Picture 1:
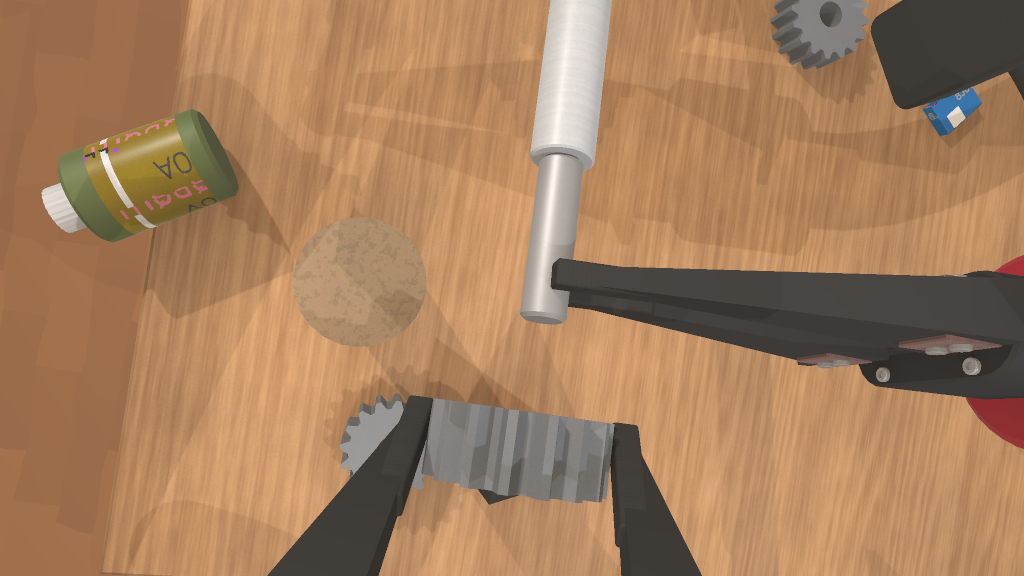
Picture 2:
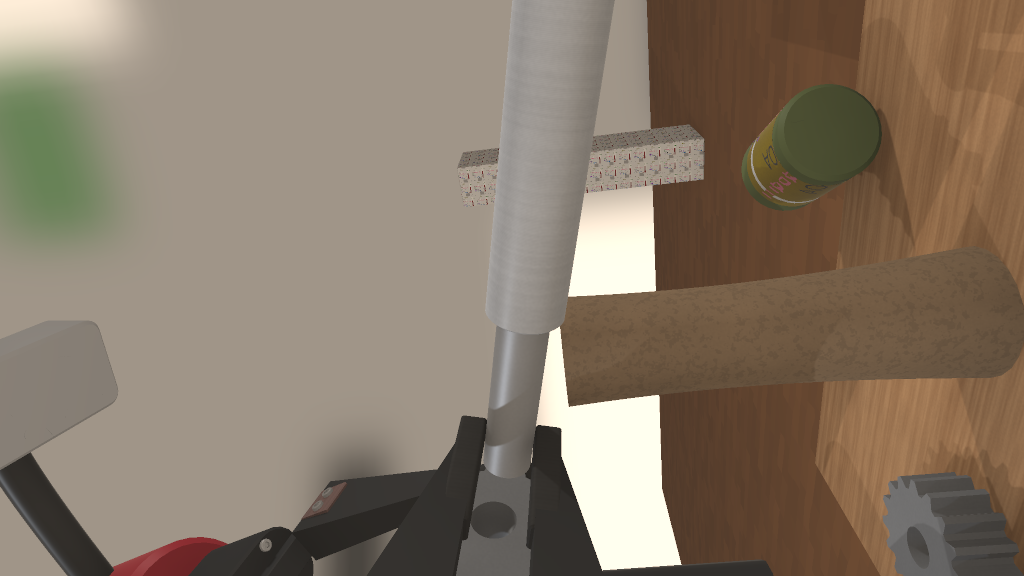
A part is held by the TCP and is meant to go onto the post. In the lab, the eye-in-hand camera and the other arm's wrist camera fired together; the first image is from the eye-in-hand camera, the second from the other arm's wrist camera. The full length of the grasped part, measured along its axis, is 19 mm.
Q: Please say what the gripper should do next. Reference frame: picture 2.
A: Swing the part's rear end 3° to the left, pivoting on its leading end. Shift the part 1.8 mm to the right and 2.8 mm nearer to the camera. Then guide it straight on.
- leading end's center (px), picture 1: (523, 410)
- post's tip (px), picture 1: (542, 320)
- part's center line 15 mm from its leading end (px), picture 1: (515, 467)
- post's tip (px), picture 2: (506, 463)
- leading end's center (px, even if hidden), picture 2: (493, 519)
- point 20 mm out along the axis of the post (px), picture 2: (500, 513)
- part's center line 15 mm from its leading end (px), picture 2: (491, 553)
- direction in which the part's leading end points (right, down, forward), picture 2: [0.05, -0.88, -0.47]
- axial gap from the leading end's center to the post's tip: 25.8 mm
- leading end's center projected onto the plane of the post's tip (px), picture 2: (501, 455)
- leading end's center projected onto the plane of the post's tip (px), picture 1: (534, 317)
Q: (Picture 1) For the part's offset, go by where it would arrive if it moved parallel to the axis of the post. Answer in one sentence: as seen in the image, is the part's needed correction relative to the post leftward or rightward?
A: Its needed correction is rightward.
